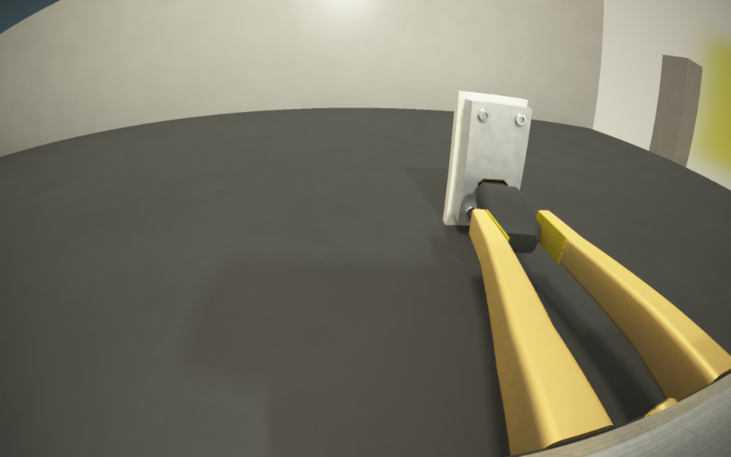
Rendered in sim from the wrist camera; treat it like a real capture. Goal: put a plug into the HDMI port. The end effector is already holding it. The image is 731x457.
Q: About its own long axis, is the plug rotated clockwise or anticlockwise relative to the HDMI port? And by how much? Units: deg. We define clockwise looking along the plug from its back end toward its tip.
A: anticlockwise, 1°

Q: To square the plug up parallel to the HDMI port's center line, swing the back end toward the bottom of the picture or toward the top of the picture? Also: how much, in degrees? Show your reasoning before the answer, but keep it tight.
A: Tip at (493, 188)
30 mm back along its center line: (507, 218)
If it were straight, that would be at (521, 216)
The difference has a component of 2.4 px toward the bottom of the picture
At about 2.56 px/mm, that's 2.4 / 2.56 = 0.9 mm
Its back end leans asin(0.9 / 30) = 2° that way, so its tip points toward the top of the picture
Answer: up, 2°

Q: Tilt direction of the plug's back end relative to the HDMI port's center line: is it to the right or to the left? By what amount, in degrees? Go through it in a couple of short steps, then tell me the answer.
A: Tip at (493, 188)
30 mm back along its center line: (507, 218)
If it were straight, that would be at (521, 216)
The difference has a component of 12.8 px to the left
At about 2.41 px/mm, that's 12.8 / 2.41 = 5.3 mm
Its back end leans asin(5.3 / 30) = 10° that way, so its tip points to the right
Answer: left, 10°
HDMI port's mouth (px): (492, 185)
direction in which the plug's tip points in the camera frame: [0.18, -0.47, 0.86]
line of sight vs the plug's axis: 24°
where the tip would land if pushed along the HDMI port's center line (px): (490, 185)
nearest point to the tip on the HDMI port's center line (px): (496, 188)
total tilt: 10°
